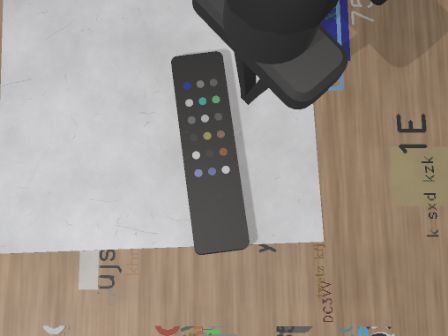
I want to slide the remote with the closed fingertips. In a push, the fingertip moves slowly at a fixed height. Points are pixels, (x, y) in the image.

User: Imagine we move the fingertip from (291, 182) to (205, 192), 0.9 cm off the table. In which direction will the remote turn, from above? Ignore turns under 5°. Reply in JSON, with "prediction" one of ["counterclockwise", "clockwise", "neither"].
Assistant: {"prediction": "clockwise"}
